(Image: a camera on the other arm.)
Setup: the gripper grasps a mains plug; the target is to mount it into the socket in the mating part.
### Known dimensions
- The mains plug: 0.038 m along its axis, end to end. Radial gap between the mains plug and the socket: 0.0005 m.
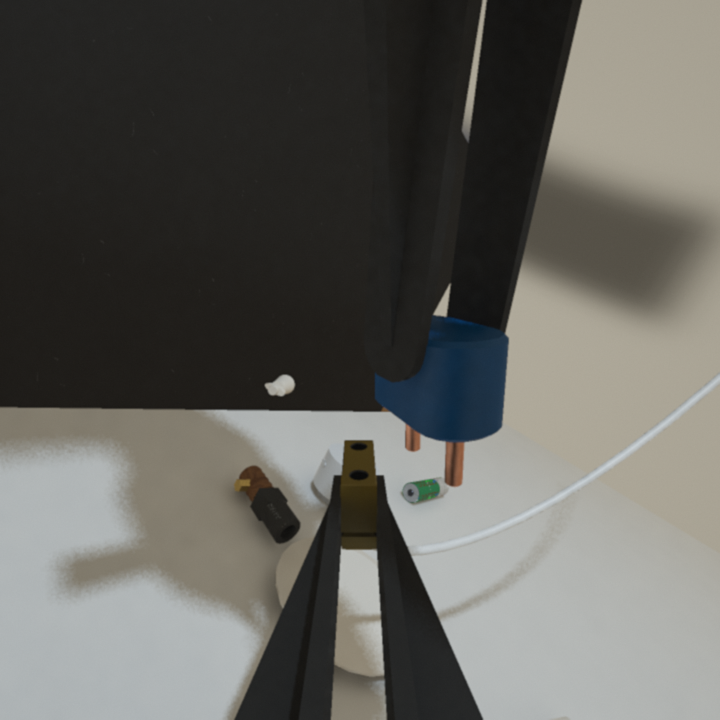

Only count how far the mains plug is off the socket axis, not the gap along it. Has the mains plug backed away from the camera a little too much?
No
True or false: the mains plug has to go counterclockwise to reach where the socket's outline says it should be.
False.
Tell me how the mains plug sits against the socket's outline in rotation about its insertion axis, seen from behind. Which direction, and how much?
Counterclockwise, 24 degrees
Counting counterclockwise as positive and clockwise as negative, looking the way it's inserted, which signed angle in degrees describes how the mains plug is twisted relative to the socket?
24°
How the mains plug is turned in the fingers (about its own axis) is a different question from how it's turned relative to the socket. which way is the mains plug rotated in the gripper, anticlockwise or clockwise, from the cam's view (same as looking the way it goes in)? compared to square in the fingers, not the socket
clockwise
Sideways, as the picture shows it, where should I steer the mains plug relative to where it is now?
Further left
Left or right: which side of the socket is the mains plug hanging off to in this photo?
right
